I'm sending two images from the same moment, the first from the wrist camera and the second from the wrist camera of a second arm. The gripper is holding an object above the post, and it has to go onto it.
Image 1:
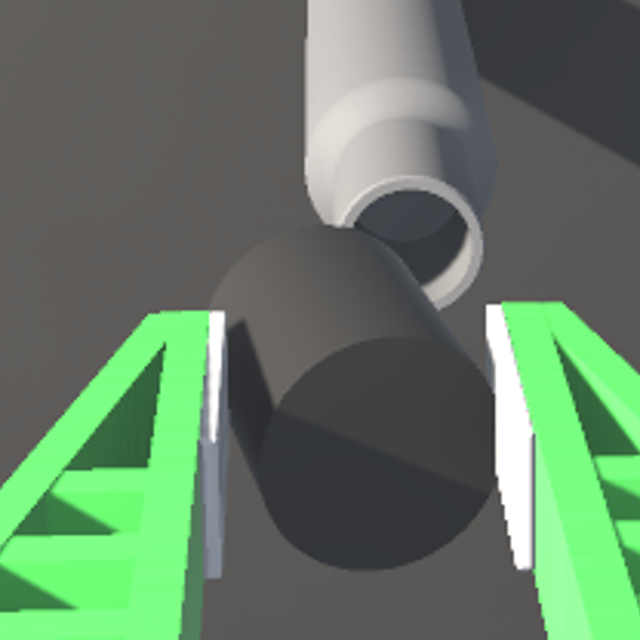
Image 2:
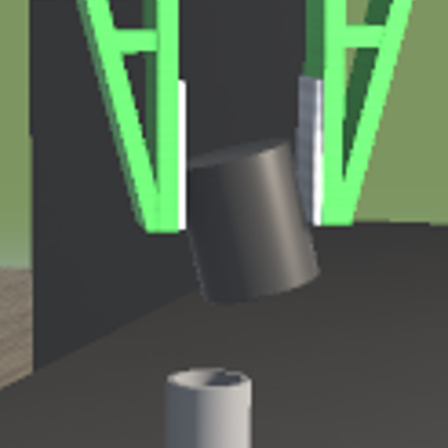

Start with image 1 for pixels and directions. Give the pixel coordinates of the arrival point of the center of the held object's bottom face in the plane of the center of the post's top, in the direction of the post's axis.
(312, 261)

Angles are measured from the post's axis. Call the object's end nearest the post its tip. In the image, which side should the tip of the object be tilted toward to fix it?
Right

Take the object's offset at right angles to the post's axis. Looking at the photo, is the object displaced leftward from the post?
Yes

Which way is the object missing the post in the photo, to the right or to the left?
It's missing it to the left.

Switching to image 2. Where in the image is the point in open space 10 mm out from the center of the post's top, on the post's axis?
(208, 309)

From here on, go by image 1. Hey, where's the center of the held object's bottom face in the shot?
(312, 329)

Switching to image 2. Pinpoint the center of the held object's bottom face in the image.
(261, 286)

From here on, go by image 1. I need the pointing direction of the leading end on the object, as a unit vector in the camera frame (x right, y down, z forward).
[-0.23, -0.21, 0.95]

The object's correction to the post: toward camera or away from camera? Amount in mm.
Toward camera, 0.7 mm.

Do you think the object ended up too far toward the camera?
No

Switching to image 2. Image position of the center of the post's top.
(208, 378)

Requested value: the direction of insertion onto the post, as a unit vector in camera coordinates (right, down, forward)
[0.00, 0.98, 0.19]

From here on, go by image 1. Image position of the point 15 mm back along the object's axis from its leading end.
(365, 423)

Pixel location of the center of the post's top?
(410, 247)

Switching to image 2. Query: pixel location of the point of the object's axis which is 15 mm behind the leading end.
(237, 184)

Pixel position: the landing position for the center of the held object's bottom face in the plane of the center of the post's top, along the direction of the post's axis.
(260, 375)

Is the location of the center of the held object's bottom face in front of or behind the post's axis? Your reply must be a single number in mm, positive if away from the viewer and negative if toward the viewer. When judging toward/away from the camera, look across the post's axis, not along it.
2.7

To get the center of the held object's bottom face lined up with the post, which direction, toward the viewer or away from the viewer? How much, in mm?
toward, 2.7 mm
